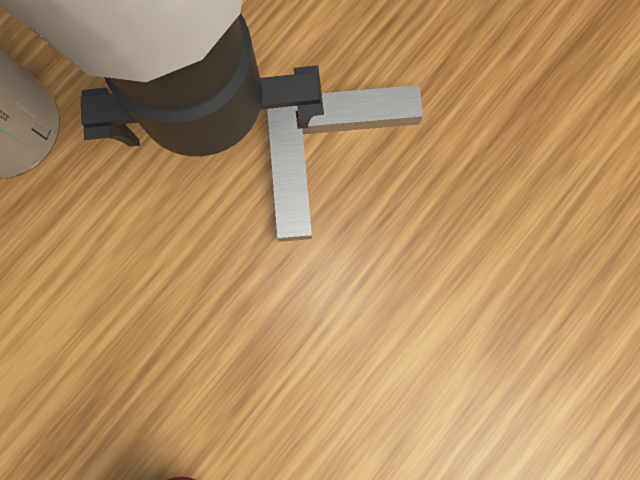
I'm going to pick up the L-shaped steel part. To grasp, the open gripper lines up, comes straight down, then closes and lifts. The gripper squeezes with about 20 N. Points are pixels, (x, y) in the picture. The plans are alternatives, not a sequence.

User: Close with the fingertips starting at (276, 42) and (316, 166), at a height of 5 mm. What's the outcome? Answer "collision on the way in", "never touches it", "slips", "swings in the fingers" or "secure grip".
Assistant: secure grip

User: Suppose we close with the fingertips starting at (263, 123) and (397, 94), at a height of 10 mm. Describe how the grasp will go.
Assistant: A finger hits the L-shaped steel part on the way in.

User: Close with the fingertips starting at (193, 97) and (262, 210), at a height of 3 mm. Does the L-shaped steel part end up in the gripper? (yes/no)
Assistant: no

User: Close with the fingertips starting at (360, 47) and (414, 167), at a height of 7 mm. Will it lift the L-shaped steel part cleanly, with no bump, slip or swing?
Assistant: No
